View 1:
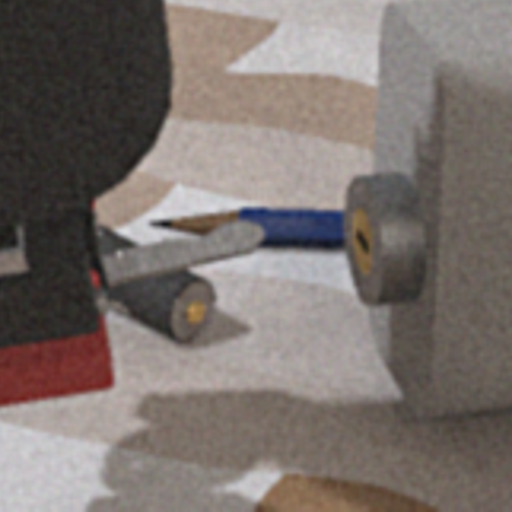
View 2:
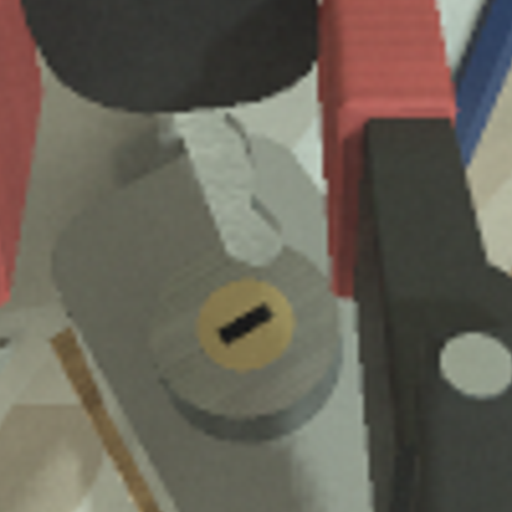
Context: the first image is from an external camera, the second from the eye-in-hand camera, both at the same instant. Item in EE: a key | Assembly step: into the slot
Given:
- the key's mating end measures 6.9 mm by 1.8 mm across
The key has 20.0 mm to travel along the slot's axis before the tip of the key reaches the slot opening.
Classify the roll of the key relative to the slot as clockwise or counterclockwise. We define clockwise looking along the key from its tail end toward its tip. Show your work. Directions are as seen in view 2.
Across its tip, its midline runs from (252, 259) to (269, 257)
Matched to the slot, that would run from (254, 262) to (268, 253)
So it's rolled about 30° clockwise
Final answer: clockwise

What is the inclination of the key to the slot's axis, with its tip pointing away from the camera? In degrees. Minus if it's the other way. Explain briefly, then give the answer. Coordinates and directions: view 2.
If it were straight, the key would be seen about 28° from end-on
It's seen about 32° from end-on
Its tail end leans 32 - 28 = 4° away from the camera, so its tip points toward the camera
Final answer: -4

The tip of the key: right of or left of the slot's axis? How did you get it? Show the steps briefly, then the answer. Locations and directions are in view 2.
Tip at (261, 258), slot at (245, 324)
Gap along the axis ≈ 20.0 mm
Pushed straight in, it lands at (272, 329)
Its miss has a component of 25.3 px right
Scale that way ≈ 7.58 px/mm
Offset = 25.3 / 7.58 = 3.3 mm
Final answer: right

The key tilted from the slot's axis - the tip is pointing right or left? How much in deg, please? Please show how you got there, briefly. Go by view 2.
Tip at (261, 258)
30 mm back along its center line: (209, 112)
If it were straight, that would be at (240, 121)
The difference has a component of 29.0 px left
At about 9.72 px/mm, that's 29.0 / 9.72 = 3.0 mm
Its tail end leans asin(3.0 / 30) = 6° that way, so its tip points right
Final answer: right, 6°

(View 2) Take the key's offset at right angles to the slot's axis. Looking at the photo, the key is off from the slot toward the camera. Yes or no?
Yes
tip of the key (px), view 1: (262, 233)
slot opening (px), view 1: (362, 241)
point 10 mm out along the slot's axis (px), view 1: (314, 246)
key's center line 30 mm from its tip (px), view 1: (115, 266)
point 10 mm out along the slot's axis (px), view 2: (239, 290)
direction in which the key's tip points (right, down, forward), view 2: [0.15, 0.65, 0.75]
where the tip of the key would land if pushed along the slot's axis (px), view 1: (359, 223)

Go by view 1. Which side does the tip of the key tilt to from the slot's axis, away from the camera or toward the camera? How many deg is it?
away, 1°

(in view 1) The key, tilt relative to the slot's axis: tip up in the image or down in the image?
up

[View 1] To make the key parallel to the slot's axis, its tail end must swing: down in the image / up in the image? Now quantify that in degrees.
up, 7°
